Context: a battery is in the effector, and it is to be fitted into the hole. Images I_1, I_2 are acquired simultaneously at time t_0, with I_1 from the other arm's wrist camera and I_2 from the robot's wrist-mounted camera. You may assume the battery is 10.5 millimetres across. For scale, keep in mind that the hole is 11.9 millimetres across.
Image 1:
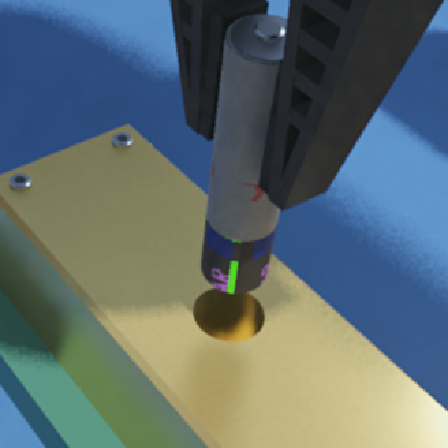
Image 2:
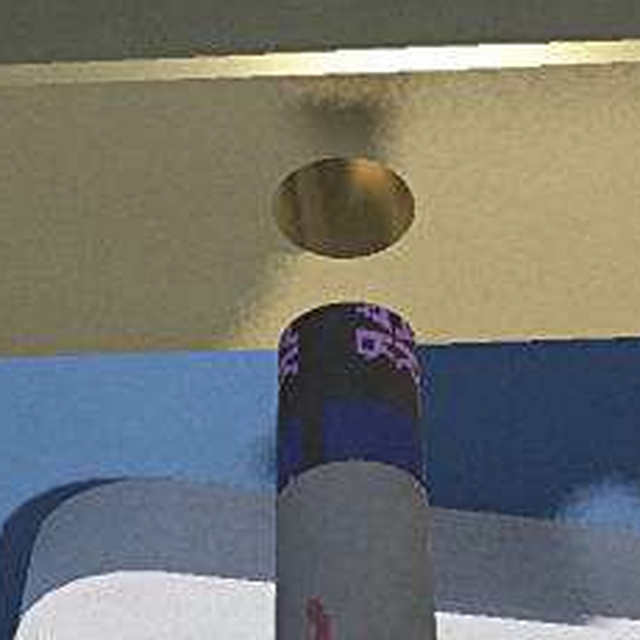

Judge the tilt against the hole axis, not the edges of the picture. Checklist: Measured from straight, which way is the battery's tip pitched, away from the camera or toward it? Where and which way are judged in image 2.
The tip is pitched 3° toward the camera.
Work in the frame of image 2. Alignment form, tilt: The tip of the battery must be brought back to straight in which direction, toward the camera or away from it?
The tip must be brought back 3° away from the camera.
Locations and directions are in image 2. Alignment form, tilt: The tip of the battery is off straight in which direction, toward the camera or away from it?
The tip is off straight by 3° toward the camera.
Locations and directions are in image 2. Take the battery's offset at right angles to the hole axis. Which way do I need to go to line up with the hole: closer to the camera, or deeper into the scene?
Closer to the camera.
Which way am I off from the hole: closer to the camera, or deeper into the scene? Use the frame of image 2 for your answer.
Deeper into the scene.
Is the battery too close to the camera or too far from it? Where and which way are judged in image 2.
Too far
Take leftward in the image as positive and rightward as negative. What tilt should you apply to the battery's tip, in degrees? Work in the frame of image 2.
-2°
